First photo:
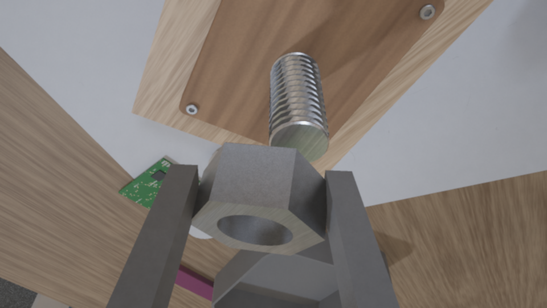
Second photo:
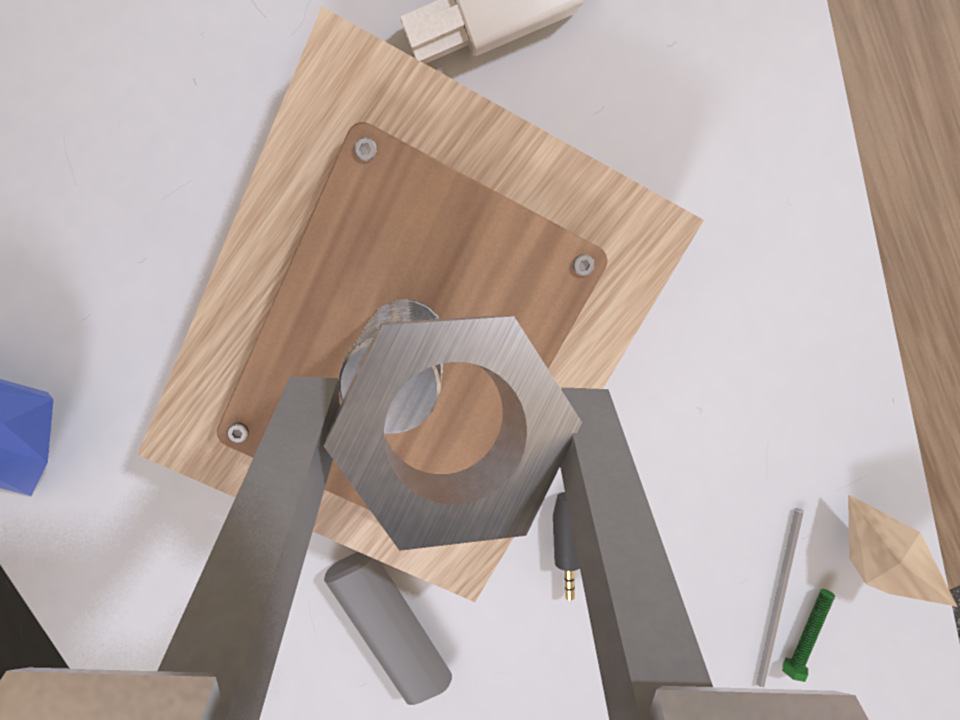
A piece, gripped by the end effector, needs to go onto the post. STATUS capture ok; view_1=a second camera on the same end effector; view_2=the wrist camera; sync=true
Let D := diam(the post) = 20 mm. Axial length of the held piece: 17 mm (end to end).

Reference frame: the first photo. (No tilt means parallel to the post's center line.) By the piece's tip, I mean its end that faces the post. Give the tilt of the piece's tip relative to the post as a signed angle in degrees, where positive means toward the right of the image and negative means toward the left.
+8°
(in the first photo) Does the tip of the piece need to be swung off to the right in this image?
No.
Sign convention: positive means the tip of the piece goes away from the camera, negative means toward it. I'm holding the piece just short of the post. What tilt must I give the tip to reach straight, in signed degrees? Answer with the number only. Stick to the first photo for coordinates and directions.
11
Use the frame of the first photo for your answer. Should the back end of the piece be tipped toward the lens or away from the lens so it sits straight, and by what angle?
Toward the lens, 11°
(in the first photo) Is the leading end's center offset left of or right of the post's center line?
left
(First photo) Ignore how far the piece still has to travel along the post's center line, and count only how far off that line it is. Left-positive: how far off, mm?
10 mm
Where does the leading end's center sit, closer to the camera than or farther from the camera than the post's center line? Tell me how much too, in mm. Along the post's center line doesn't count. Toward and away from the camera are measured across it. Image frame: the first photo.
1 mm closer
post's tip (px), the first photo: (299, 145)
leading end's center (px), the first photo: (265, 176)
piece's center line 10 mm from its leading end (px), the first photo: (259, 207)
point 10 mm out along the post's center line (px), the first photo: (300, 169)
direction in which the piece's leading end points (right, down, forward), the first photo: [0.15, -0.83, 0.54]
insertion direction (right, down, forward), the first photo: [0.01, -0.72, 0.69]
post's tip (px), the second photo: (389, 387)
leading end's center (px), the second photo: (442, 414)
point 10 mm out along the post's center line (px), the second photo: (382, 404)
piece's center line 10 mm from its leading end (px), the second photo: (450, 425)
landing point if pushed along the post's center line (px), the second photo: (444, 389)
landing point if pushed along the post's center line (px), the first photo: (266, 143)
